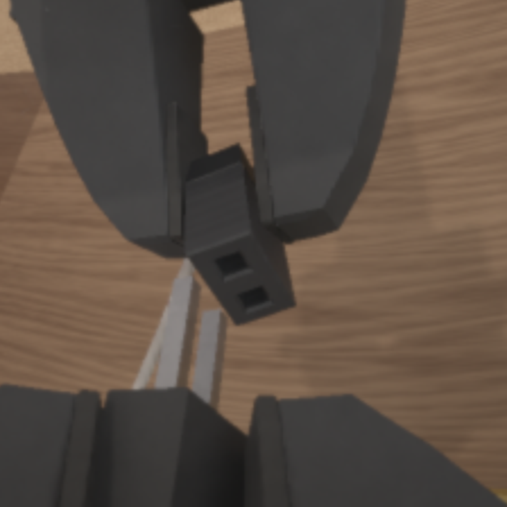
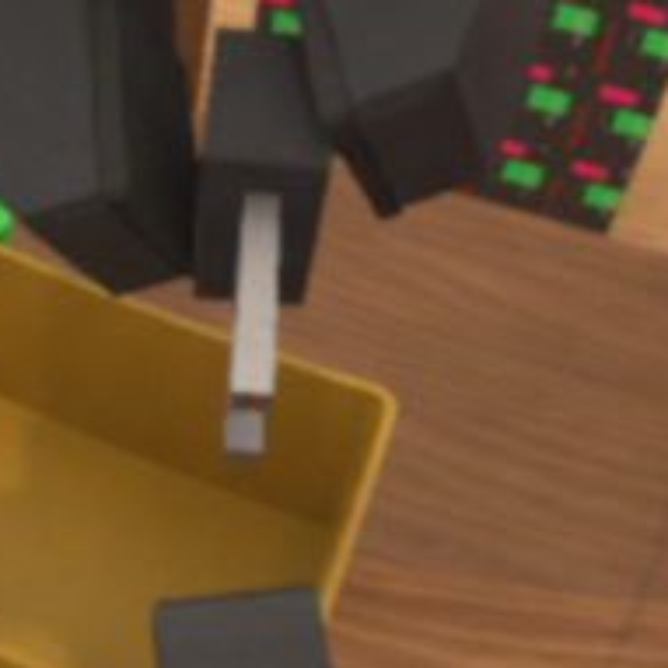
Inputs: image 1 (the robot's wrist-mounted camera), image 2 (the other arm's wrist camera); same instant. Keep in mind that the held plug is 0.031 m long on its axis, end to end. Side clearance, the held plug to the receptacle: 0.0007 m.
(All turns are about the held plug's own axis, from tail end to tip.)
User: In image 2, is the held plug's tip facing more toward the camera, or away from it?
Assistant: toward
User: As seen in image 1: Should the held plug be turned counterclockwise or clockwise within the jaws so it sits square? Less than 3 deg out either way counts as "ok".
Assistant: clockwise
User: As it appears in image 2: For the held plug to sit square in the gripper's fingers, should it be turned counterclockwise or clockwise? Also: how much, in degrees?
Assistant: counterclockwise, 27 deg
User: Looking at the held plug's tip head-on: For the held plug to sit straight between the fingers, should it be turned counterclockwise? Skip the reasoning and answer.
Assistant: yes
